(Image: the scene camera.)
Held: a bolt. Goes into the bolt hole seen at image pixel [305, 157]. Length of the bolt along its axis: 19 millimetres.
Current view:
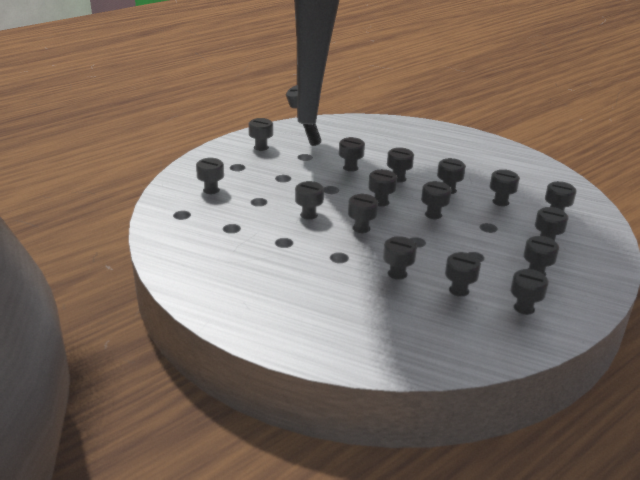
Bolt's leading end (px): [315, 142]
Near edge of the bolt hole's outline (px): [304, 161]
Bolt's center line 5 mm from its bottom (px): [311, 129]
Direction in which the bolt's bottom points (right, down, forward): [0.28, 0.74, 0.61]
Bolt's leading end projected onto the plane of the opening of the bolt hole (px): [315, 148]
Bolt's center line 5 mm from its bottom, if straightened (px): [316, 127]

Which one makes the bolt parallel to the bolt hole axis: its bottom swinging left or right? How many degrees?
Left, 18°

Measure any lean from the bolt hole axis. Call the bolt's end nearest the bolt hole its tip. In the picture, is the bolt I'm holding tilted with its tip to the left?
No

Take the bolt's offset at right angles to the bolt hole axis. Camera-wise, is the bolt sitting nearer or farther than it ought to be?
farther

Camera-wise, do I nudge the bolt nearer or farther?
nearer

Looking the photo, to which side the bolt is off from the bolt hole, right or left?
Right

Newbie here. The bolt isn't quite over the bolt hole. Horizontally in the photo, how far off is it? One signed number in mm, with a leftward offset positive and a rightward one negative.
-3.2 mm
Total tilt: 19°
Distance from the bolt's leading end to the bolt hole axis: 6.8 mm
